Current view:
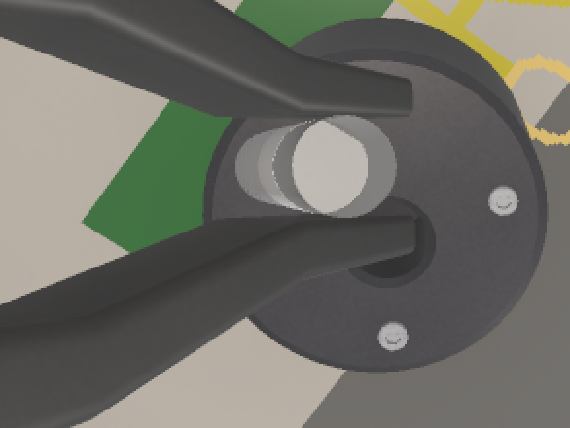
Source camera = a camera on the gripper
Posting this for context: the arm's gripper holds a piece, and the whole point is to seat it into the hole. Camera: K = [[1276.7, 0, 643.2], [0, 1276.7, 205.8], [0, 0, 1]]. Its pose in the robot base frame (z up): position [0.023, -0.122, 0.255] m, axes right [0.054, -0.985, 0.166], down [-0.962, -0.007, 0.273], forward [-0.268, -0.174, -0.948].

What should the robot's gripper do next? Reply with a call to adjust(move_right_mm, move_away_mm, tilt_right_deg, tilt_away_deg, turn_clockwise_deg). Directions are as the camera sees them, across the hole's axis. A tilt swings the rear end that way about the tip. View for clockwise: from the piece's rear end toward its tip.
adjust(21.3, 9.3, -9, 17, 0)

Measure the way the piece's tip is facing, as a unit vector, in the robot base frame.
[-0.24, 0.22, -0.94]

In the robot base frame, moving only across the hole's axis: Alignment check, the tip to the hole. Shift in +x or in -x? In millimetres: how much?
-x, 14.0 mm

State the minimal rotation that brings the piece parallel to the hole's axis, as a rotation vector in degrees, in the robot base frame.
[-13, -14, 0]

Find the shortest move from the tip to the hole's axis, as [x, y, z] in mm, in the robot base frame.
[-14.0, -18.6, 0.0]
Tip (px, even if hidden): (272, 167)
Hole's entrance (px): (387, 242)
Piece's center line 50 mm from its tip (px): (318, 166)
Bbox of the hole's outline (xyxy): [345, 204, 428, 280]
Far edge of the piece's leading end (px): (265, 198)
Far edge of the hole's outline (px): (377, 279)
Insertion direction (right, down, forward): [-0.17, -0.27, 0.95]
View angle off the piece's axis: 7 deg
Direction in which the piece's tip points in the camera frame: [-0.39, -0.03, 0.92]
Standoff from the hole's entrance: 3.1 mm
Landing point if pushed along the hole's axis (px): (274, 162)
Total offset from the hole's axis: 23.3 mm
